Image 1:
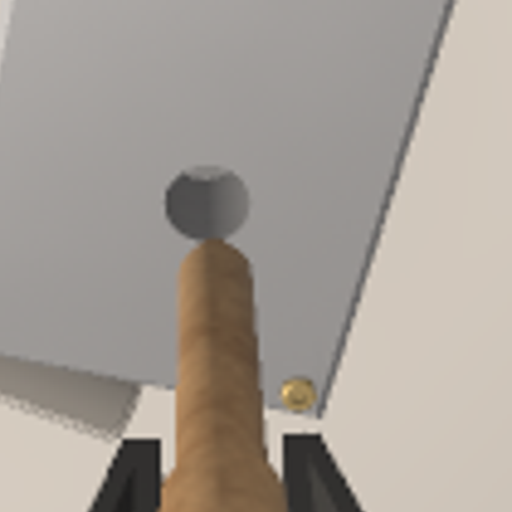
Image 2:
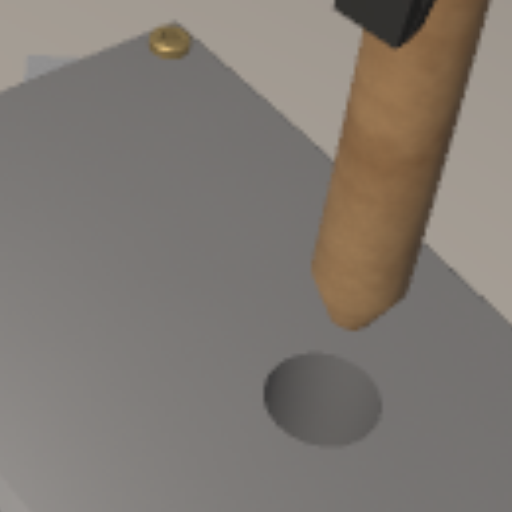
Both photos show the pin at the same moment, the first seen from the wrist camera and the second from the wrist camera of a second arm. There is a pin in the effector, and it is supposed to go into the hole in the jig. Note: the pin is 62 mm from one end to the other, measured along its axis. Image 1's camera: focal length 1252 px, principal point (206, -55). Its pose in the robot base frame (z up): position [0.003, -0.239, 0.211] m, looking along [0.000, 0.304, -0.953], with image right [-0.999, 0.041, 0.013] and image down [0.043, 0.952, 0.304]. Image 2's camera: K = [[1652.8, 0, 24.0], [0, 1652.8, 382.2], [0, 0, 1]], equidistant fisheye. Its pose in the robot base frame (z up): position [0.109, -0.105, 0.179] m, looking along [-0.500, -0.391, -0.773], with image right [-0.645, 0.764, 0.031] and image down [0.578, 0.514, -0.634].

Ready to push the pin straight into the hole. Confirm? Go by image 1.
Yes. It's lined up and straight, so guide it straight in.
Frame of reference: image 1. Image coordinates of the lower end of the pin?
(214, 251)
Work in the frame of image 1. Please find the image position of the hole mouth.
(207, 204)
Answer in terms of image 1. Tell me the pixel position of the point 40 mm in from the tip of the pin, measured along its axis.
(221, 453)
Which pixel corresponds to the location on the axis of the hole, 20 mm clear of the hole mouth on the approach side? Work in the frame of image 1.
(209, 280)
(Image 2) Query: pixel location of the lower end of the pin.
(350, 313)
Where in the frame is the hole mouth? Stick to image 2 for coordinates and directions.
(322, 398)
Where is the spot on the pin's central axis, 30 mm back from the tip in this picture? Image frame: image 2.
(409, 81)
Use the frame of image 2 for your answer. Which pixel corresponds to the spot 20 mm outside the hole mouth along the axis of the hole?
(357, 267)
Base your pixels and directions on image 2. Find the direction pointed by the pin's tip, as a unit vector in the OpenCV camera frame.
[-0.03, 0.63, 0.77]
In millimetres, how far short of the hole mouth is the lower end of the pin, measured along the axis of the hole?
12.9 mm
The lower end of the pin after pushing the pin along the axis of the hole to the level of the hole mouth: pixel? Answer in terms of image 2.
(328, 395)
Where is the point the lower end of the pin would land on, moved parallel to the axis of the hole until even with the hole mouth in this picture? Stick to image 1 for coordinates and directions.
(212, 204)
